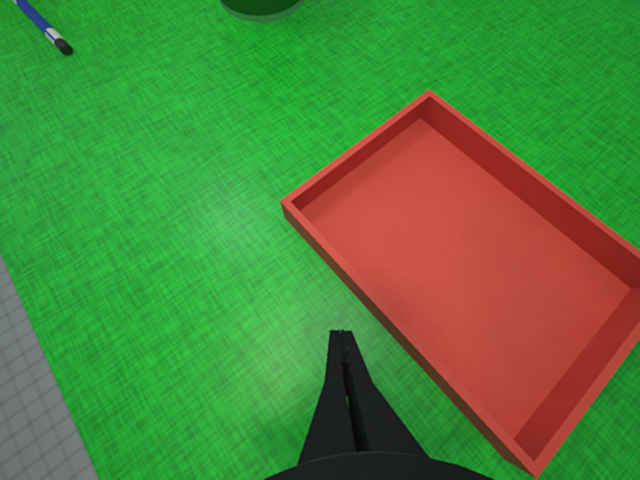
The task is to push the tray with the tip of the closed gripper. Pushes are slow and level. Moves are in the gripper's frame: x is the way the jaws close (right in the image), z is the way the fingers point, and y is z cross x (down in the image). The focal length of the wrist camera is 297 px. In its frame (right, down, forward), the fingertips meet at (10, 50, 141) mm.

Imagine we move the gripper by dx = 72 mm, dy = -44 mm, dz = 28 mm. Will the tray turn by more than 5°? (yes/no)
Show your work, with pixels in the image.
The push goes from (340, 344) to (473, 242).
In the image, it goes mostly right.
The center of mass is at (457, 249). Projected to the push's height, it's at (464, 244).
The push's line passes through the center of mass.
Pushing right, through the center of mass, slides it with almost no turn.
Answer: no

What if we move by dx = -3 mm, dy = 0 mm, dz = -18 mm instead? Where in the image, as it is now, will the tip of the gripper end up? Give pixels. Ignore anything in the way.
(334, 368)
